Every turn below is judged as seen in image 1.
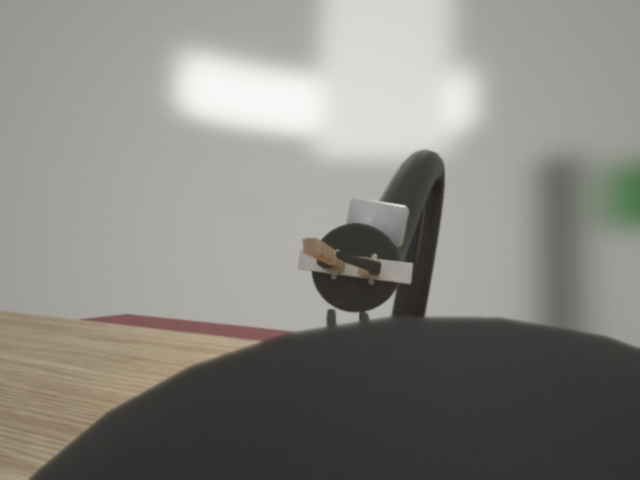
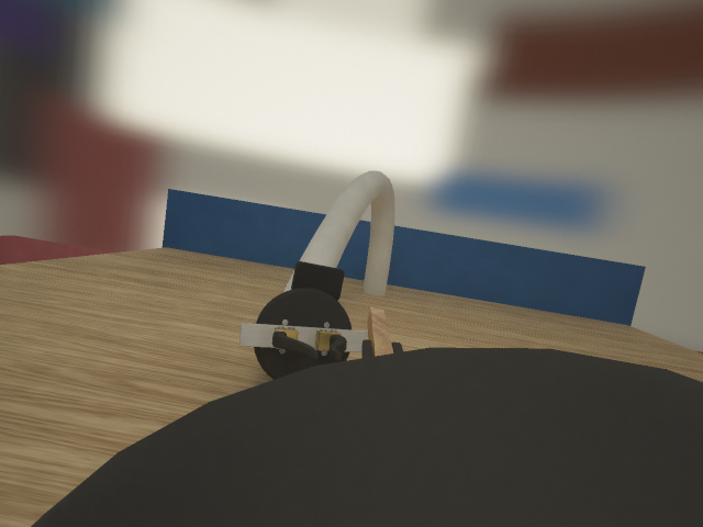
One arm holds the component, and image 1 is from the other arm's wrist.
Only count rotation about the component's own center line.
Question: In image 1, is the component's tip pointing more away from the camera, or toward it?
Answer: toward

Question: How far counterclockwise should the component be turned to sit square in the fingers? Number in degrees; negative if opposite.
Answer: -9
